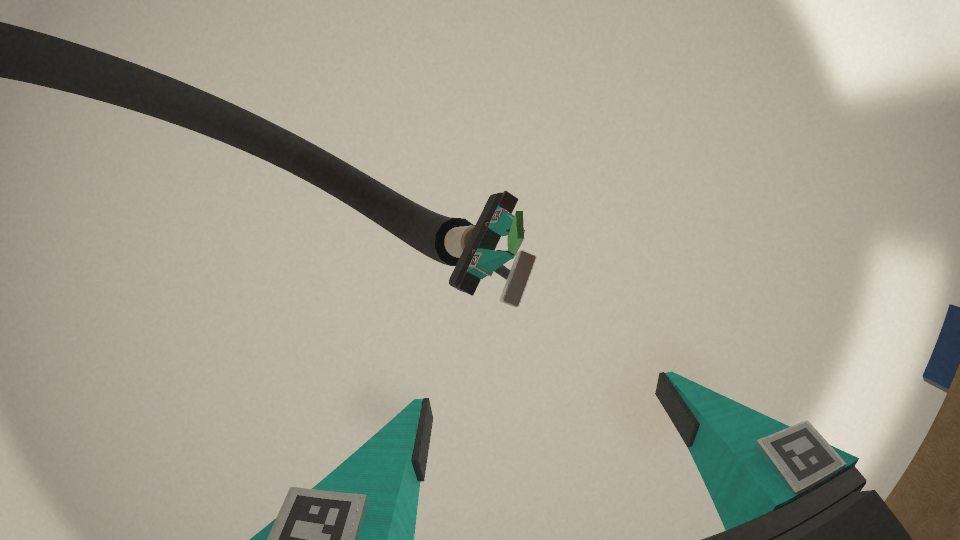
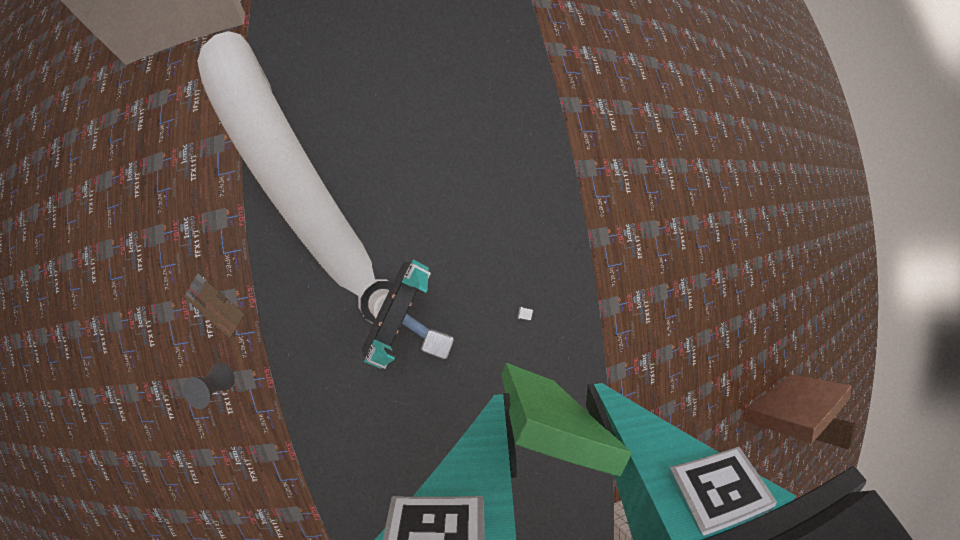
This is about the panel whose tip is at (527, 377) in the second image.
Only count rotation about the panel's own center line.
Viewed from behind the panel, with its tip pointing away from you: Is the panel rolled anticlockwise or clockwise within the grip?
clockwise
